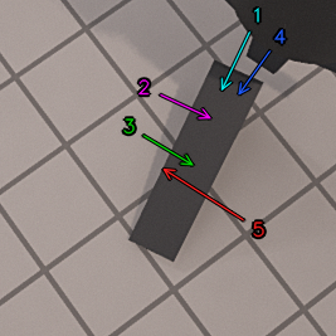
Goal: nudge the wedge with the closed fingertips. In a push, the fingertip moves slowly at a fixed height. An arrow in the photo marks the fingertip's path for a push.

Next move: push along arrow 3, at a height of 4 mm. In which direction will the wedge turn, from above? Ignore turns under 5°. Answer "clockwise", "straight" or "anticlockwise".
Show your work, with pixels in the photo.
The push goes from [143, 135] to [192, 164].
In the photo, it goes mostly right.
The center of mass is at [202, 144]. Projected to the push's height, it's at [200, 148].
The push's line passes below the center of mass.
Pushing right, below the center of mass, turns it counterclockwise.
Answer: anticlockwise
